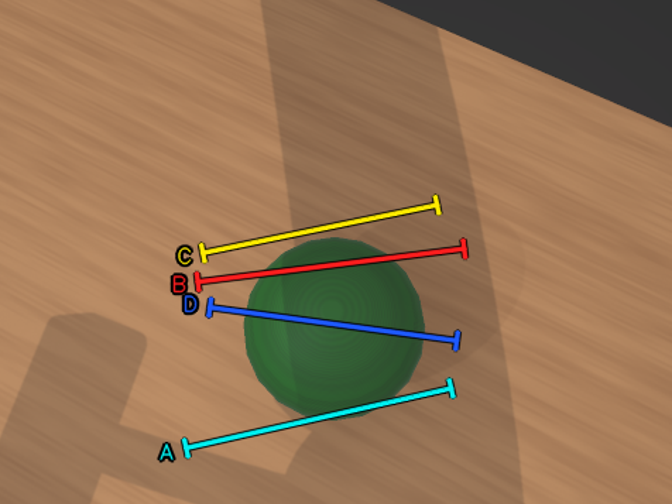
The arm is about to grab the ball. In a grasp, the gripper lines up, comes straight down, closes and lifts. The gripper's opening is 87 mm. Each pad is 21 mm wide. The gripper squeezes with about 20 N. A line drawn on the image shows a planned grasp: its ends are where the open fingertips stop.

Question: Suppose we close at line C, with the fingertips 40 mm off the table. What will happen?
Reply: It slips out as the fingers close.
